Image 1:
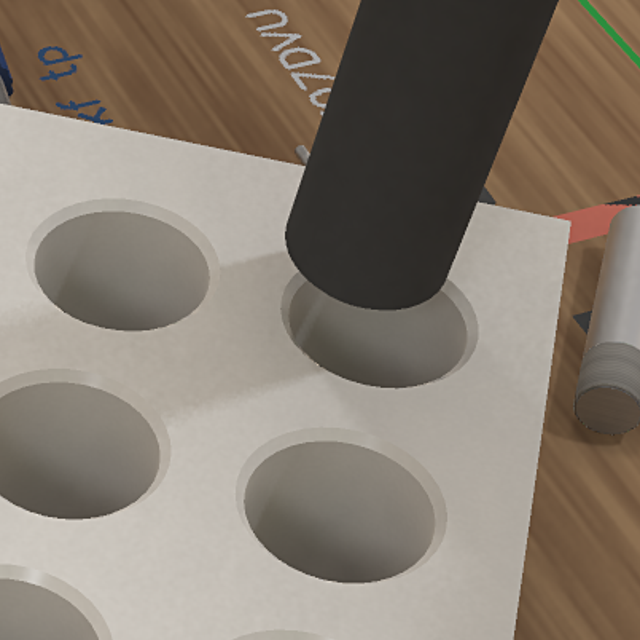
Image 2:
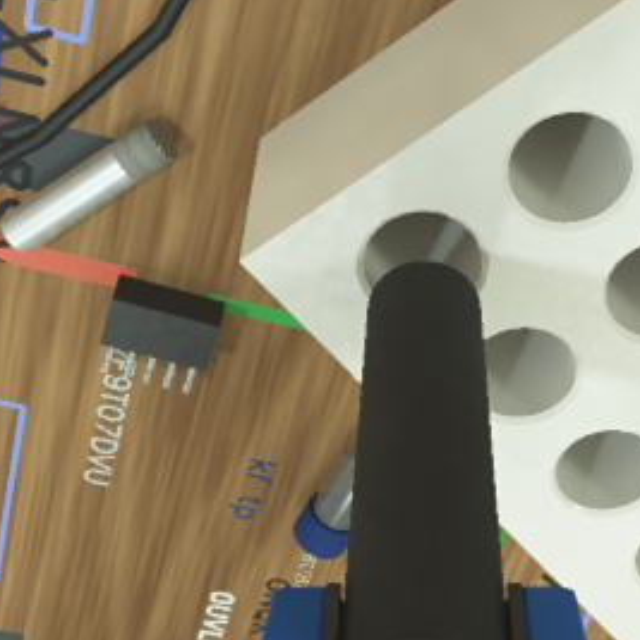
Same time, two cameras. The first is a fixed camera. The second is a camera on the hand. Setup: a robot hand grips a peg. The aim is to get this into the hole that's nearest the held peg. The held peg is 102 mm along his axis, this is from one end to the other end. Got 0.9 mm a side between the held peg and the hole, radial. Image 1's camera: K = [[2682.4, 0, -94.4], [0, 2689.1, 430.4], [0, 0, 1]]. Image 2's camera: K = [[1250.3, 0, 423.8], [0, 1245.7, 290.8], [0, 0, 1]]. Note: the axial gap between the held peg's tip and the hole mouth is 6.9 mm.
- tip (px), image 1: [363, 259]
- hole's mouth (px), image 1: [379, 317]
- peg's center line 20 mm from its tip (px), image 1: [404, 147]
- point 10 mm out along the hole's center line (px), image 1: [393, 261]
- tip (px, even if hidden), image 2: [424, 306]
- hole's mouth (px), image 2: [422, 266]
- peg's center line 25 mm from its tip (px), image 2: [424, 376]
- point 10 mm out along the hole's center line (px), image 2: [424, 295]
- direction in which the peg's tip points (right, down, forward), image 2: [0.00, -0.48, 0.88]
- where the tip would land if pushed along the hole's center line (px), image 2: [423, 286]
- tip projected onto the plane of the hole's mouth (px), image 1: [354, 298]

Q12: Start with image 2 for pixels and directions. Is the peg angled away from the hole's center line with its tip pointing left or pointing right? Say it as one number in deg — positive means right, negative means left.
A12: 2

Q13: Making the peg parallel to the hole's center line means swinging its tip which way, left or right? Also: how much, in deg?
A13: 2° left

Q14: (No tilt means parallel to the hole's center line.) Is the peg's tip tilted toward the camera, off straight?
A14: No.

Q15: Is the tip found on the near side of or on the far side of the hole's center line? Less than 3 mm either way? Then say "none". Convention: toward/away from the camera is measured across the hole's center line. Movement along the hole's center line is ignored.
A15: far side

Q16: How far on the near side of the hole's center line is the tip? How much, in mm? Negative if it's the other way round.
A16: -5

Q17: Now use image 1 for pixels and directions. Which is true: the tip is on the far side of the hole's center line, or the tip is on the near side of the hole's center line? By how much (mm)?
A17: 3 mm to the far side
